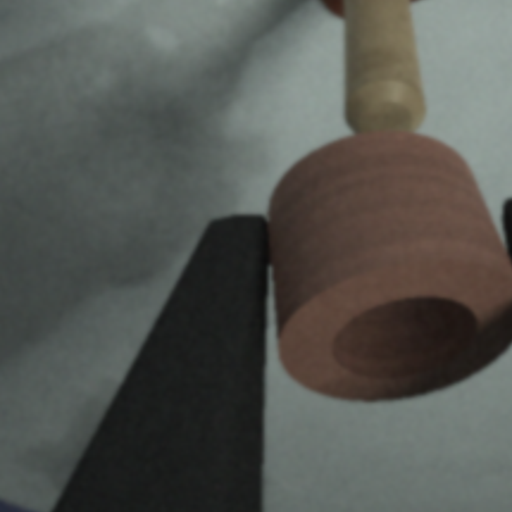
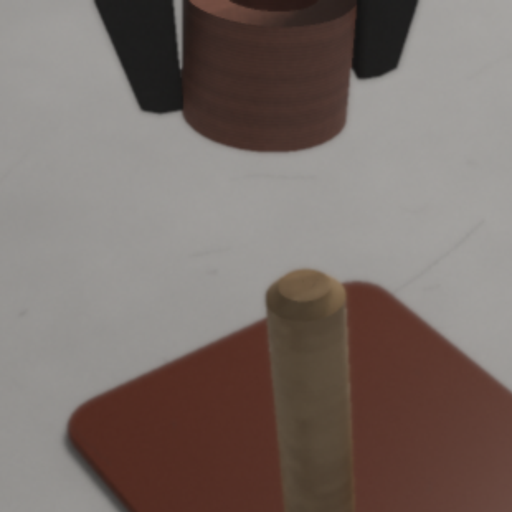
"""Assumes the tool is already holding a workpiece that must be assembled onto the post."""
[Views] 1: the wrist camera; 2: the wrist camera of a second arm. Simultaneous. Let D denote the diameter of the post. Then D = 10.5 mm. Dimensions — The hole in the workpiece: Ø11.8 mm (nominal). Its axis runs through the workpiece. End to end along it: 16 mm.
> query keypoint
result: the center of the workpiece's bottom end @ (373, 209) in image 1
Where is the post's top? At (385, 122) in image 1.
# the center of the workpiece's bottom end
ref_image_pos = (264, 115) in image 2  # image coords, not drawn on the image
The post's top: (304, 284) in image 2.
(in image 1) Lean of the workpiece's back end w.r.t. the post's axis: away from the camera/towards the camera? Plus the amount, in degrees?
3° towards

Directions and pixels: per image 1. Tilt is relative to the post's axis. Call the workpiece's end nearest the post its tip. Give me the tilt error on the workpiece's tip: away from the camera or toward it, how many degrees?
Away from the camera, 3°

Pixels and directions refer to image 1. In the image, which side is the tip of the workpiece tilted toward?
Left

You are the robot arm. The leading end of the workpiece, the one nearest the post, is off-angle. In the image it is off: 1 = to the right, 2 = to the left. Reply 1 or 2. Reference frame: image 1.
2

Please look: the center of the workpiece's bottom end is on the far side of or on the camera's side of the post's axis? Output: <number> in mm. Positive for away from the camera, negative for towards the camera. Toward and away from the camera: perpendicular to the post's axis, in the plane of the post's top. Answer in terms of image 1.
-7.4

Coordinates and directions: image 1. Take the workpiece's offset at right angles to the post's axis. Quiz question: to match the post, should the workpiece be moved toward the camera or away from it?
Away from it
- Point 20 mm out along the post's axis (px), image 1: (395, 246)
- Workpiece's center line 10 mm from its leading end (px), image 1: (392, 288)
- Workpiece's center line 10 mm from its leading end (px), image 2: (267, 37)
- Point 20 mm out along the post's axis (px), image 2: (295, 151)
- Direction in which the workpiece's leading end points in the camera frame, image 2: [-0.09, 0.79, 0.61]
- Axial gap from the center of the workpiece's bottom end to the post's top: 21.1 mm
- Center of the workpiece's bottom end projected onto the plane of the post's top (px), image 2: (276, 254)
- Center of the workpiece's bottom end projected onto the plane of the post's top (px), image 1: (366, 76)
